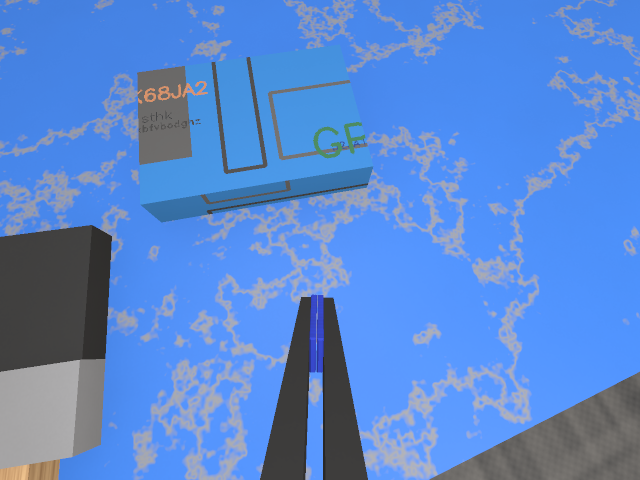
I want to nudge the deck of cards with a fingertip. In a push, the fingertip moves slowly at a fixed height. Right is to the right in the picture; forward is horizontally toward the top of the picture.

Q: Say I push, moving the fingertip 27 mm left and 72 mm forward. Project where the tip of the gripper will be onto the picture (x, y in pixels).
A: (250, 126)

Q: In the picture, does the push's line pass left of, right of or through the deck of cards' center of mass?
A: Through it

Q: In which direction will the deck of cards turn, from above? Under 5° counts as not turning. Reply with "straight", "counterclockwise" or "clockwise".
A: straight
